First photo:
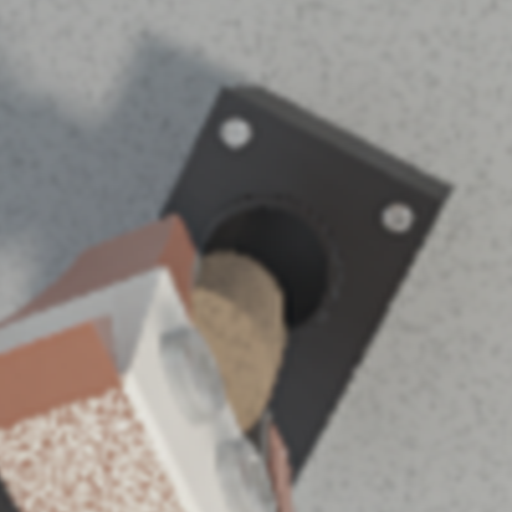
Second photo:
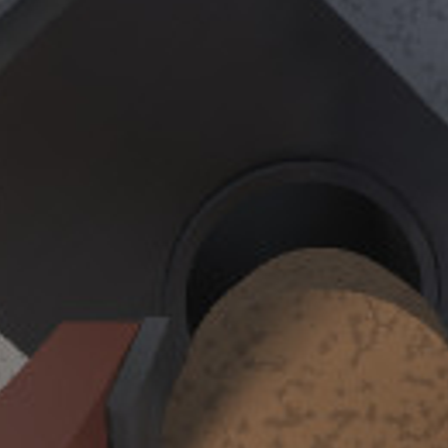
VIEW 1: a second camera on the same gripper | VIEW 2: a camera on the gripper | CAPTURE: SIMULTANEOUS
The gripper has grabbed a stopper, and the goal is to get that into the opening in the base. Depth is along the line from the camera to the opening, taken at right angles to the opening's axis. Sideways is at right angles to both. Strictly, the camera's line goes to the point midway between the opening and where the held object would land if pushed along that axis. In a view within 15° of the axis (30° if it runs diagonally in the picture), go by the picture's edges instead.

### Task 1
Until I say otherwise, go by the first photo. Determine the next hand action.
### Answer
Swing the stopper's back end 8.0° toward the top of the picture, pivoting on its leading end. Shift the stopper 0.0011 m to the right and 0.0021 m toward the top of the picture. Then push it straight in.
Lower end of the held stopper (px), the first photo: (227, 307)
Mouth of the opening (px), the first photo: (263, 271)
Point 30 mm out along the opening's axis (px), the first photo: (218, 305)
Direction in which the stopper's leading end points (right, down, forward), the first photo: [0.15, -0.24, 0.96]
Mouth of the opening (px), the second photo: (305, 297)
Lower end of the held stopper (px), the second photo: (320, 347)
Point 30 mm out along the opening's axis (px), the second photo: (360, 404)
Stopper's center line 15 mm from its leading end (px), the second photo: (321, 402)
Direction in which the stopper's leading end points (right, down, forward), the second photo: [-0.10, -0.17, 0.98]
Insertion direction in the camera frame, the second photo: [-0.24, -0.20, 0.95]
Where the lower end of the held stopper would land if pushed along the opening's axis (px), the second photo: (286, 279)
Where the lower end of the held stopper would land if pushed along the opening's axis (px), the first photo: (257, 284)

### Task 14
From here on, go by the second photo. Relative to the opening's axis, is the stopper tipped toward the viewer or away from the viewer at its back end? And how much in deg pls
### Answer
4.7° toward

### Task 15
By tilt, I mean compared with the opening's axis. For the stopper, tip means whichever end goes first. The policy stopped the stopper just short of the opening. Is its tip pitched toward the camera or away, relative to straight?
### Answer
Its tip is pitched away from the camera.
